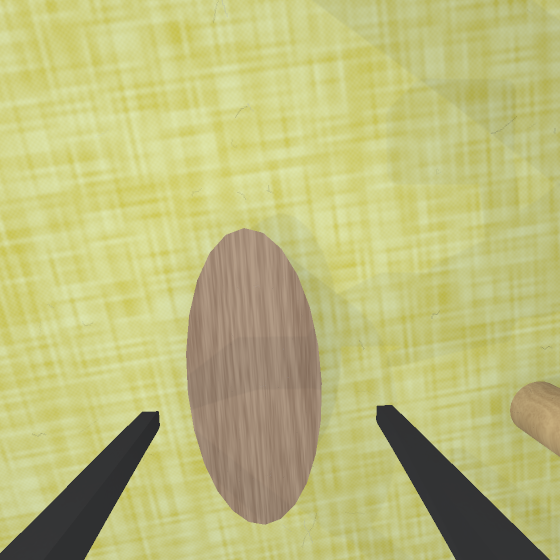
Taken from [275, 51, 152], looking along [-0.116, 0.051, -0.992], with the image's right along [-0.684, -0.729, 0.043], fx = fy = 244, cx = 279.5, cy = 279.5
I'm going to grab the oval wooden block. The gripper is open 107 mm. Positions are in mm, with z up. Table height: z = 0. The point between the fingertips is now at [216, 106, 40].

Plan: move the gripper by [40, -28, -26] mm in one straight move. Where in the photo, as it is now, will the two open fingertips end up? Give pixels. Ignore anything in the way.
[162, 308] and [349, 306]

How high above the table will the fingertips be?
13 mm

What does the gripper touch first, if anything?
Nothing
